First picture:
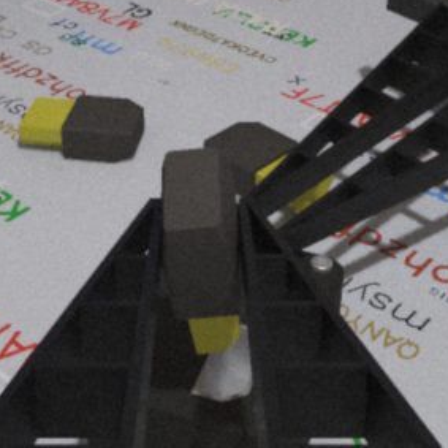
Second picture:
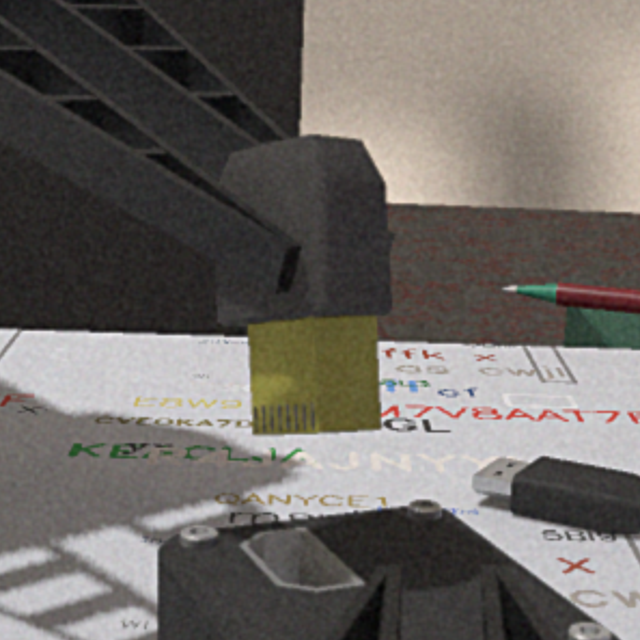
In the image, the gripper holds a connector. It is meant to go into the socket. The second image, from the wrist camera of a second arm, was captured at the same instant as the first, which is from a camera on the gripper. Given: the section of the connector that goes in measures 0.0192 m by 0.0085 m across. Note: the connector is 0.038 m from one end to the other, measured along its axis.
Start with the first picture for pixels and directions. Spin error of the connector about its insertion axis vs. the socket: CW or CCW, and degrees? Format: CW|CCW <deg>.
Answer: CCW 20
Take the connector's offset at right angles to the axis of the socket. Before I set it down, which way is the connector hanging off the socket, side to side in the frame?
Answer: Left
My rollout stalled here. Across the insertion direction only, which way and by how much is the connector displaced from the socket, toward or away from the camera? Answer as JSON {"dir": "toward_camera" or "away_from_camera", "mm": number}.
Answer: {"dir": "toward_camera", "mm": 2}
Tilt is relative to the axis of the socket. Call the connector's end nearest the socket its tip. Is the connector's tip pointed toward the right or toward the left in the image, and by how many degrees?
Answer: Toward the right, 7°
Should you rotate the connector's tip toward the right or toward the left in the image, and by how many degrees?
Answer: Toward the left, 7°
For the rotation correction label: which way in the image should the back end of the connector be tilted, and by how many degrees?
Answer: Right, 7°
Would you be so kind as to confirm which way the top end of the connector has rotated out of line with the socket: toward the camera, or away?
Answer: Toward
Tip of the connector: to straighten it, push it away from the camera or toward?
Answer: Toward
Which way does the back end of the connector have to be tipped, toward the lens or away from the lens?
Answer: Away from the lens
